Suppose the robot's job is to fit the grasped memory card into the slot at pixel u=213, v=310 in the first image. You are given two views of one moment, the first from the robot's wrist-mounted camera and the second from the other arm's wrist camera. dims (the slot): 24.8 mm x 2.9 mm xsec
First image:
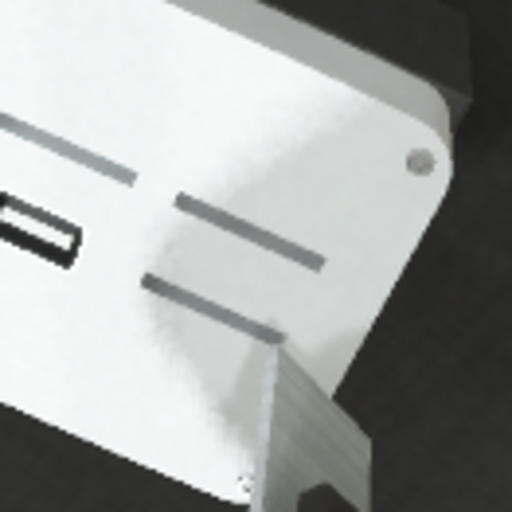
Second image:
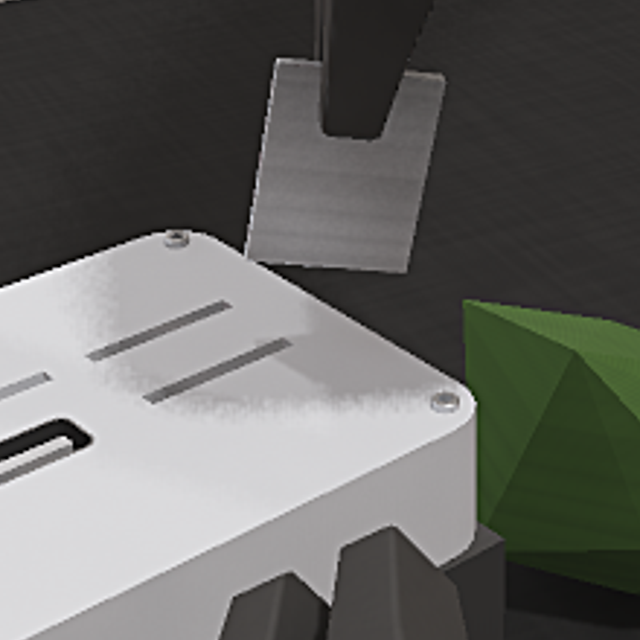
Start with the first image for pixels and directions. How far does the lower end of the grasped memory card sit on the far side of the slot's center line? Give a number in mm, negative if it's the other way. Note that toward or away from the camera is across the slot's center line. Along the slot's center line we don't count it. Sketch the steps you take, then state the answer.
The first image: leading end at (320, 395), slot at (213, 310)
The second image: leading end at (325, 264), slot at (219, 370)
Let g be the gap along the axis, d the offset away from the first image's camera, and s the offset to the right in the first image
s ≈ 19.8 mm
In the first image it looks 5.6 mm out along the axis: 0.51 g + 0.86 d - 0.1 s = 5.6
In the second image it looks 14.4 mm out along the axis: 0.86 g - 0.39 d + 0.34 s = 14.4
Solving: g = 10.2 mm, d = 2.8 mm
Answer: +2.8
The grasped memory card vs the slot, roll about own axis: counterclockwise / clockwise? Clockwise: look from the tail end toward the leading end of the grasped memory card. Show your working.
Across its leading end, its midline runs from (315, 397) to (326, 392)
Matched to the slot, that would run from (318, 399) to (323, 390)
So it's rolled about 31° clockwise
Answer: Clockwise
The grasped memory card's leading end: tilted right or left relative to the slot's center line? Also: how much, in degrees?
Left, 6°
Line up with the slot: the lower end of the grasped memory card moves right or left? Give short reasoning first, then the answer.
Leading end at (320, 395), slot at (213, 310)
Gap along the axis ≈ 10.1 mm
Pushed straight in, it lands at (327, 361)
Its miss has a component of 124.3 px right
Scale that way ≈ 6.27 px/mm
Offset = 124.3 / 6.27 = 19.8 mm
Answer: Left
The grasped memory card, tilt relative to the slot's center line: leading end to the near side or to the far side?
Near side
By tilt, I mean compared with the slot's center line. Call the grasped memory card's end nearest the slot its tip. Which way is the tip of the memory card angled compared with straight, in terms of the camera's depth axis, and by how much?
Toward the camera, 9°
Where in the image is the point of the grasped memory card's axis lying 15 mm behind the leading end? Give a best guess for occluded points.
(316, 467)
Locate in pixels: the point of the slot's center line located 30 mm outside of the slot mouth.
(170, 415)
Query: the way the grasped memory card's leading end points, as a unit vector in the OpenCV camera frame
[0.00, -0.65, 0.76]
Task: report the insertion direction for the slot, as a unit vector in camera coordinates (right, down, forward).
[0.06, -0.49, 0.87]
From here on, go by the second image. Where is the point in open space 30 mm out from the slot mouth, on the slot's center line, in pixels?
(205, 182)
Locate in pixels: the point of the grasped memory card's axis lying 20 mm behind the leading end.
(347, 144)
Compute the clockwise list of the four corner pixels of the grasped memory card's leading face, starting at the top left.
(244, 254), (403, 266), (405, 273), (245, 261)
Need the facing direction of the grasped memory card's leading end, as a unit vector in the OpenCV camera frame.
[-0.19, 0.85, 0.48]
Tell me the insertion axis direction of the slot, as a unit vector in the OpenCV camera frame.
[0.00, 0.88, 0.48]
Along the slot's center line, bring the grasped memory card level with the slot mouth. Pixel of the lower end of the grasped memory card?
(328, 323)
